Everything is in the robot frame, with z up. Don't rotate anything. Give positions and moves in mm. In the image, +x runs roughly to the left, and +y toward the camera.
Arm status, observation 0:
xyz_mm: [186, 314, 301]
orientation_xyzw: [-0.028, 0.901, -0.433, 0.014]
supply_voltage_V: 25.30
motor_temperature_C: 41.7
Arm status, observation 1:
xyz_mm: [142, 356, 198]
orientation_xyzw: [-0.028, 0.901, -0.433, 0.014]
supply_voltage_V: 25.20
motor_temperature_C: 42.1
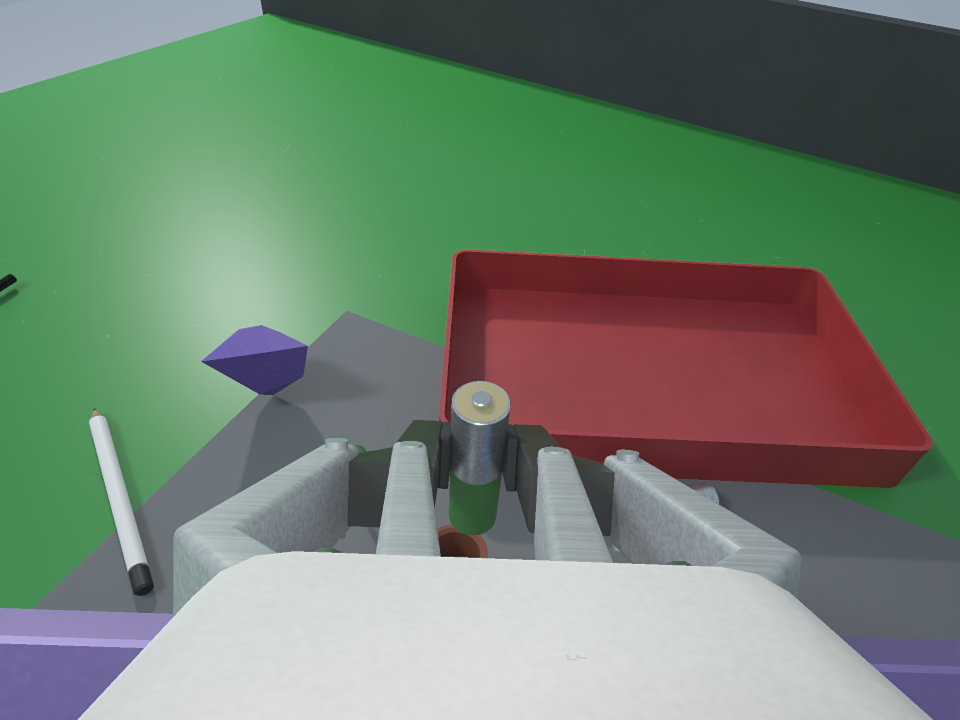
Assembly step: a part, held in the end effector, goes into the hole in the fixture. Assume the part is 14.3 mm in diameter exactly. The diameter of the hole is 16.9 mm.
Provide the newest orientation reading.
[-0.028, 0.901, -0.433, 0.014]
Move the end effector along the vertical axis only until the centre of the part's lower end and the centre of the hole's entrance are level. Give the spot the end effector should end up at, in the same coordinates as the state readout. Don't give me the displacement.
[142, 356, 171]
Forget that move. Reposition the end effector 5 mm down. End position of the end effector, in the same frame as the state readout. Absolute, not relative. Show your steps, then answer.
Now at [142, 356, 198]
Move by [0, 0, -5]
x: 142 + 0 = 142
y: 356 + 0 = 356
z: 198 - 5 = 193
So: [142, 356, 193]
